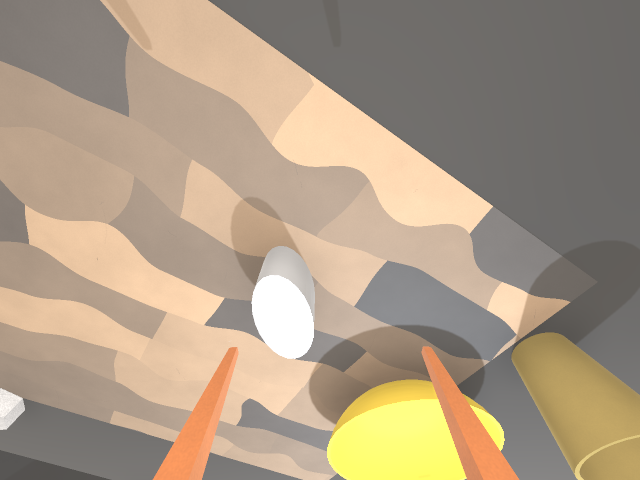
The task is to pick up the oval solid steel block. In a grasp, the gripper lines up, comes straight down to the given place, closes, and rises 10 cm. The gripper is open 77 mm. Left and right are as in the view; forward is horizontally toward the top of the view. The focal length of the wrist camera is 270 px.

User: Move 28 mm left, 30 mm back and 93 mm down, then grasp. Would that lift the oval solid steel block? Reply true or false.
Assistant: true

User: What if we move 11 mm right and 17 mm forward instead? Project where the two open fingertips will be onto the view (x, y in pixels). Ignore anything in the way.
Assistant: [261, 320] and [458, 319]

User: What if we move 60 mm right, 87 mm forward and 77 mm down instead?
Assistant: [369, 112] and [517, 111]

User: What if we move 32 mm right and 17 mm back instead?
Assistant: [314, 376] and [487, 376]

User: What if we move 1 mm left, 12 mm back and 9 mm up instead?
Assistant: [233, 388] and [421, 388]

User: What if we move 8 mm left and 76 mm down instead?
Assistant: [256, 255] and [372, 255]

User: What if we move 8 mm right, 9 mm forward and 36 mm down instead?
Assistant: [269, 280] and [417, 280]

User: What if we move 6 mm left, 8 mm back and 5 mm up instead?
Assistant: [222, 373] and [407, 372]

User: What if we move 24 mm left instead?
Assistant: [180, 349] and [364, 349]
